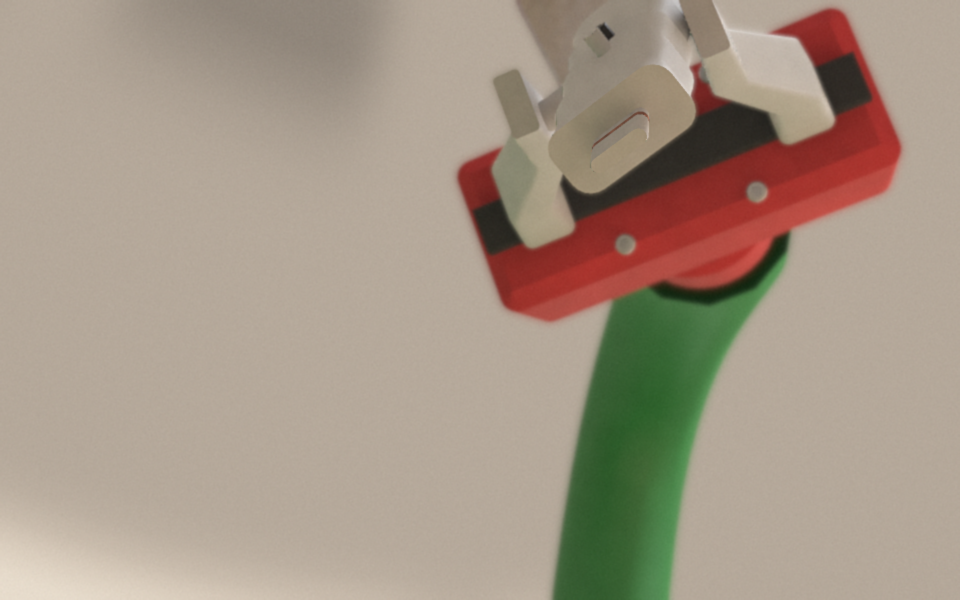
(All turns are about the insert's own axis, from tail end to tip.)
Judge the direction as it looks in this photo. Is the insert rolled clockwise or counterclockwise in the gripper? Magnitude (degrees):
16.0° counterclockwise
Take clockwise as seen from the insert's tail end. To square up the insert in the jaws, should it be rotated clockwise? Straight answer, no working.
no
